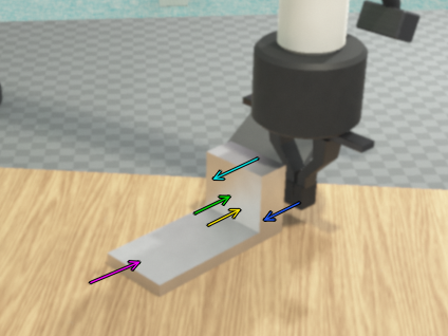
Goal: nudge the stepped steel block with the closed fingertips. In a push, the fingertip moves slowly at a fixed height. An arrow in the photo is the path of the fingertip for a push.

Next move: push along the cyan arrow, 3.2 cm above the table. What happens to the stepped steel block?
It slides, and turns counterclockwise by about 15° (seen from above).
